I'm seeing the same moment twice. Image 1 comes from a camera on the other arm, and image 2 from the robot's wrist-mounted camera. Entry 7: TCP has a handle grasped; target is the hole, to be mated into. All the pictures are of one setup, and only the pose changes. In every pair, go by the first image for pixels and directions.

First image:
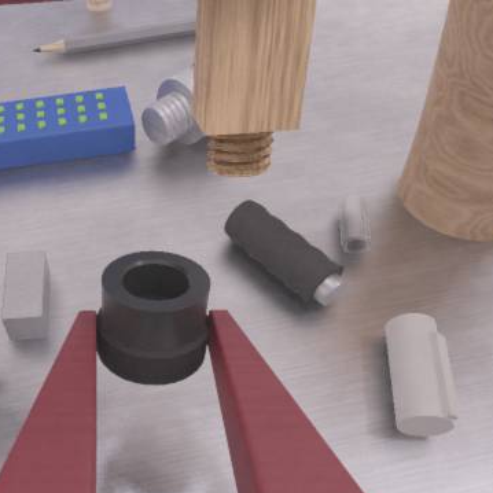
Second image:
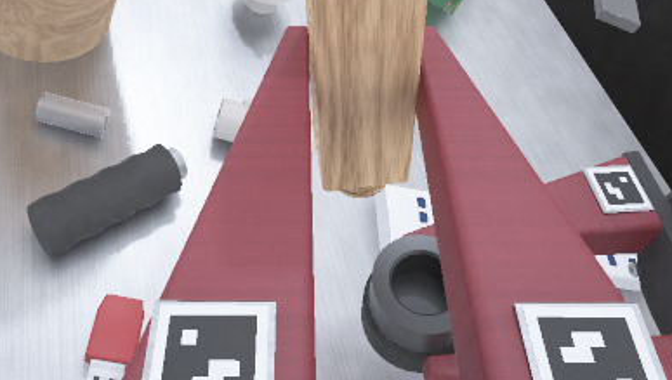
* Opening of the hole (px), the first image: (155, 278)
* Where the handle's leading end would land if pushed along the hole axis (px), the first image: (224, 247)

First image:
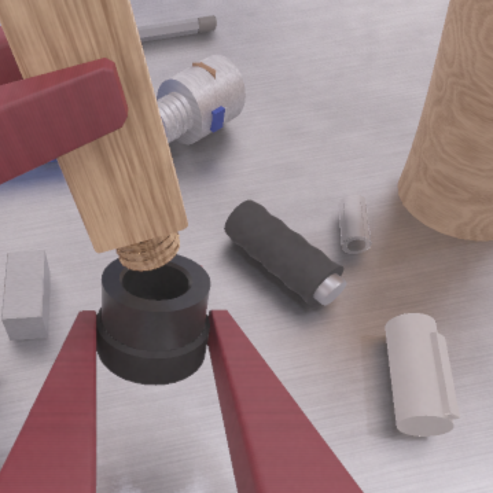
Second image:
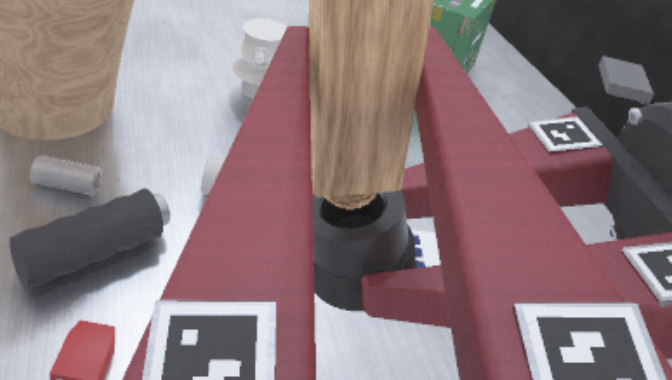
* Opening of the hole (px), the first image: (155, 278)
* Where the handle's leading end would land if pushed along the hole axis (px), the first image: (148, 278)

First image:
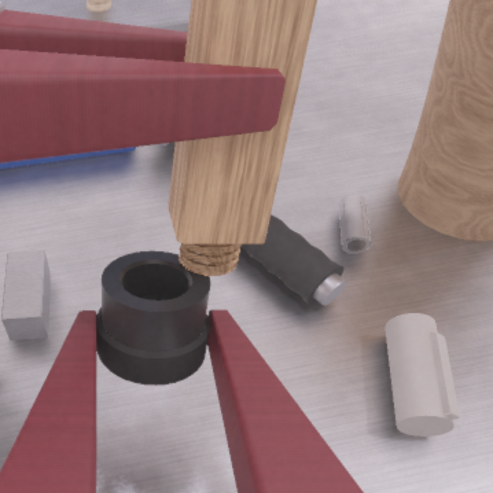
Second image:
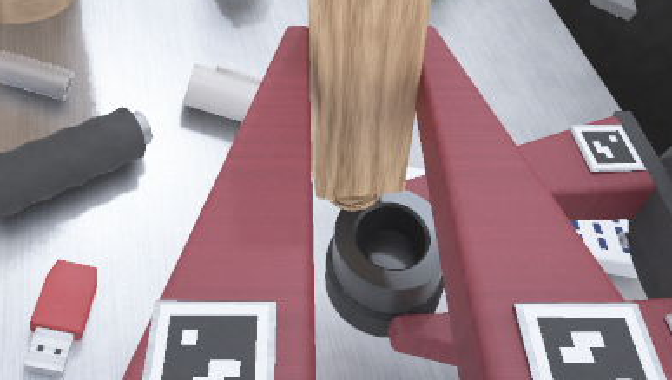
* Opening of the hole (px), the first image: (155, 278)
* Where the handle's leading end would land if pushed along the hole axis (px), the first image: (207, 262)

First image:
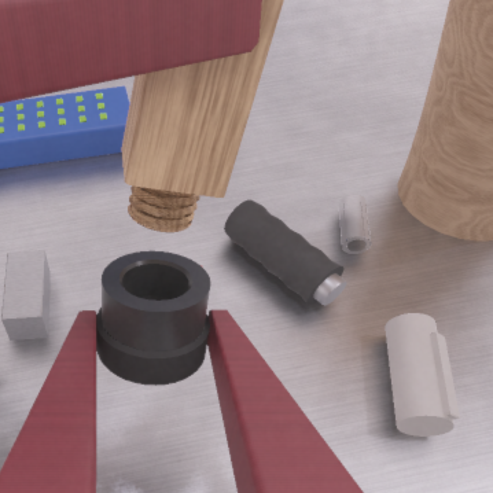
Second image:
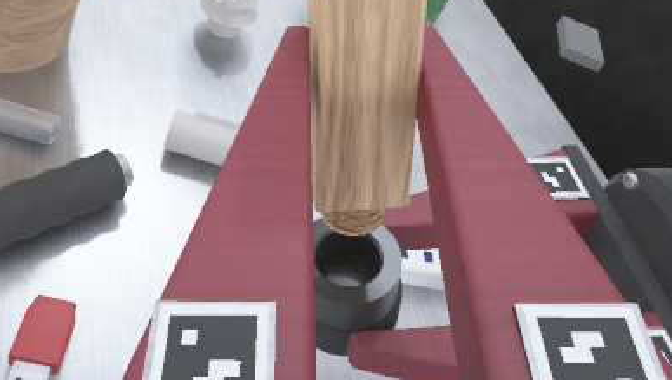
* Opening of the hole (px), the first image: (155, 278)
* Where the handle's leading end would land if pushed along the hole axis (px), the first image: (155, 279)
